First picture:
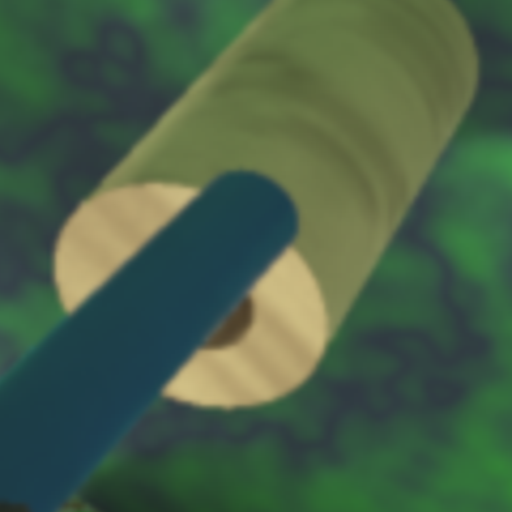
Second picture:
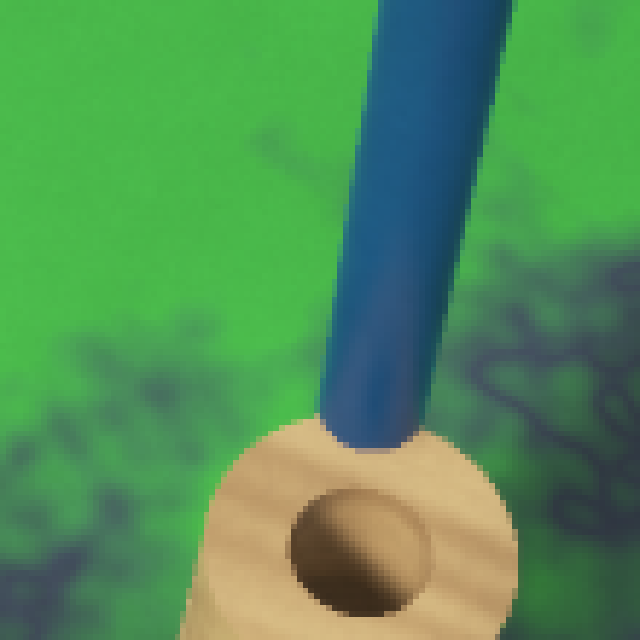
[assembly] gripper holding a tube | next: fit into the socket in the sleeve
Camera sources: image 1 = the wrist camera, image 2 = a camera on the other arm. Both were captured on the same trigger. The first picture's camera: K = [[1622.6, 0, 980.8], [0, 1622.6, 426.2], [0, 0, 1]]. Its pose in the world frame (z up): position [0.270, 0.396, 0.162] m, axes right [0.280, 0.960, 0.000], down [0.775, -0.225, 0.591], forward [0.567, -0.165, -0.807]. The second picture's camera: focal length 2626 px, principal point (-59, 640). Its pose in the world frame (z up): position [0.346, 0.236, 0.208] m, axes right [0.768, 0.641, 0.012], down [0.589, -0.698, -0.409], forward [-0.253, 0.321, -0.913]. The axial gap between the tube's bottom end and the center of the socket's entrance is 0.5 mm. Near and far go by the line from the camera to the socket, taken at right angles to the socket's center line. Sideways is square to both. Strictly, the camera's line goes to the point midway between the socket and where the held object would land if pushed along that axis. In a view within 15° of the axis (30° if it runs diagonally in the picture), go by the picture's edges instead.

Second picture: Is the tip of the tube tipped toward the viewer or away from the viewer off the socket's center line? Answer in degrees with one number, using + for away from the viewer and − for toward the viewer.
-4
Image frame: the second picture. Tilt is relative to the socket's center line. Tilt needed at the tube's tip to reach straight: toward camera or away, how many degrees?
Away, 4°
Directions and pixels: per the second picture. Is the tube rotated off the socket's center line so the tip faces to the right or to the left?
right
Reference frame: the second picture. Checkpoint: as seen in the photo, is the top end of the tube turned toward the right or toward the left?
left
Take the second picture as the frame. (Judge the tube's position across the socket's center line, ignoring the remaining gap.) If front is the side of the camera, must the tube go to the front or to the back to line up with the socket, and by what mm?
To the front, 10.6 mm.
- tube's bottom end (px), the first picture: (250, 214)
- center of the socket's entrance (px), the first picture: (192, 300)
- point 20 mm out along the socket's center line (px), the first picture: (82, 448)
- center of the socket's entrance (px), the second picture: (361, 551)
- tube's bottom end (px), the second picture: (371, 407)
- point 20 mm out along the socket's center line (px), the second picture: (413, 405)
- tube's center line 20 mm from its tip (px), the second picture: (405, 224)
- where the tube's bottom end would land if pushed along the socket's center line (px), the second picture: (369, 410)
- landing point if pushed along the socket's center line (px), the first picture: (253, 211)
